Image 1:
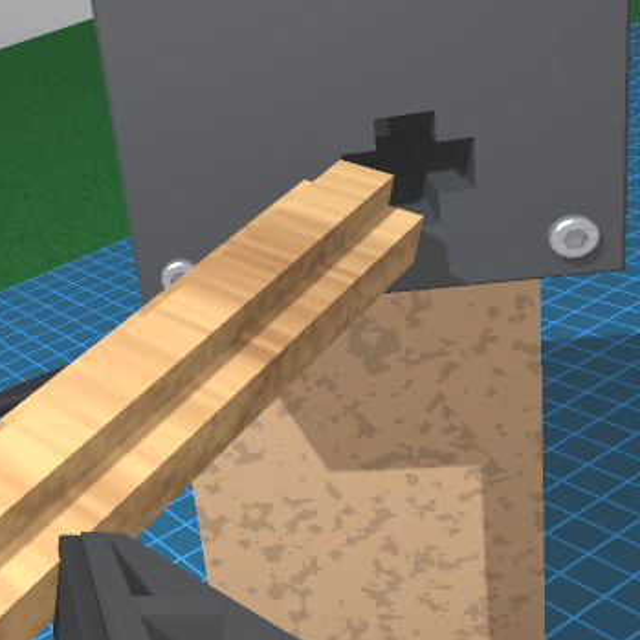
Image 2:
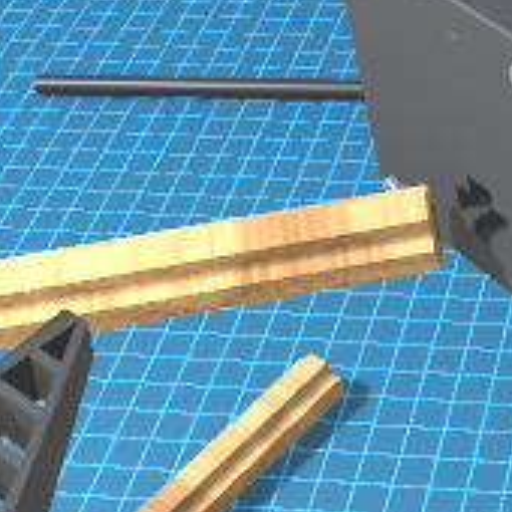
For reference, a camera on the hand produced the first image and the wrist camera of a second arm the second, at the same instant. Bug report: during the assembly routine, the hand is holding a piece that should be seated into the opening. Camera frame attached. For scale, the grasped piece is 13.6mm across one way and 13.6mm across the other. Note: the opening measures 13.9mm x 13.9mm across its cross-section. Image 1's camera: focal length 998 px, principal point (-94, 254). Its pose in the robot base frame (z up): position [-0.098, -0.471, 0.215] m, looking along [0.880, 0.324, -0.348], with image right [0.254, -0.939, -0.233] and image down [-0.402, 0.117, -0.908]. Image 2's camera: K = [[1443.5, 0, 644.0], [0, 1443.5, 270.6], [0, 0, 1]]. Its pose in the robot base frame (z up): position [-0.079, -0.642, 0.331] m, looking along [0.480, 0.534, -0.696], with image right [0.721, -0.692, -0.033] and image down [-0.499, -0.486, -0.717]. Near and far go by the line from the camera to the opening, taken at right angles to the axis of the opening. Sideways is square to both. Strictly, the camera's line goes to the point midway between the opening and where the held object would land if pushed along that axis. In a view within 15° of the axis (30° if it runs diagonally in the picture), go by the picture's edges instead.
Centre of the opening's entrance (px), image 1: (407, 172)
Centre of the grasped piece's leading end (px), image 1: (360, 217)
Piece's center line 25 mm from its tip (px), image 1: (241, 322)
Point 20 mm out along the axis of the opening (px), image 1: (445, 239)
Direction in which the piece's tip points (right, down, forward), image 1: [0.72, -0.44, 0.54]
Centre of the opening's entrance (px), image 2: (483, 215)
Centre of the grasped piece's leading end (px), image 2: (436, 226)
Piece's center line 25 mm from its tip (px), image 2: (288, 252)
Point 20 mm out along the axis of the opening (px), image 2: (387, 274)
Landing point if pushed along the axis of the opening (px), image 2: (463, 210)
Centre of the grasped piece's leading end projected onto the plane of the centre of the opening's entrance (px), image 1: (353, 199)
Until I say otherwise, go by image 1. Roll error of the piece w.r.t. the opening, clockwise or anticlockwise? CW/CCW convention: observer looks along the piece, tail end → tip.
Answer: Clockwise
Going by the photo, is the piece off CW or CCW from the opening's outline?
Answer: It's off 13.3° CW.
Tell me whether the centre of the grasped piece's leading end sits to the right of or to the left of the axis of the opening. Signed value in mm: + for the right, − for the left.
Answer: -6
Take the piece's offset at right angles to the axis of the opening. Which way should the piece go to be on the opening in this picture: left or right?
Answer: right
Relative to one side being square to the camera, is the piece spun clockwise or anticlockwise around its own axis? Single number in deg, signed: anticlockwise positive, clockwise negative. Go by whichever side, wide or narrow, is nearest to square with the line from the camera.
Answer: 31.6
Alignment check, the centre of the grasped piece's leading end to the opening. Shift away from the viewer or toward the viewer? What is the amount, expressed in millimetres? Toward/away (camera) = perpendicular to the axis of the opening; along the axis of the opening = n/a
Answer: 1 mm toward
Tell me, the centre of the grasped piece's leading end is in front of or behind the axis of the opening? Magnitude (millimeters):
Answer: 1 mm behind
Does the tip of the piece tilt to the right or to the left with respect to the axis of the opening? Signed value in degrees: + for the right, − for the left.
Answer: 32.8
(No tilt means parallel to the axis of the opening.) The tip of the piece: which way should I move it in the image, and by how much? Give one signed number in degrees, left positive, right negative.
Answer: 32.8°
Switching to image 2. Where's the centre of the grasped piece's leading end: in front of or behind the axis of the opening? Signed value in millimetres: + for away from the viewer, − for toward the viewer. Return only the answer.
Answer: 6
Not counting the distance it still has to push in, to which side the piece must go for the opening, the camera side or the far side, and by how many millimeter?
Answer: To the camera side, 6 mm.
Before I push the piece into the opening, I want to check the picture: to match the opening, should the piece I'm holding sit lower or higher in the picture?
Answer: lower
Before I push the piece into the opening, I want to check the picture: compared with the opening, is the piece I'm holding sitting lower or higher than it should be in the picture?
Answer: higher
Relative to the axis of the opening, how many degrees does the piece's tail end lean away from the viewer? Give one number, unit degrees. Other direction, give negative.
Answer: 26.6
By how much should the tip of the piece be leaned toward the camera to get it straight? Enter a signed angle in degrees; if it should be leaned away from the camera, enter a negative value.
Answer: -26.6°
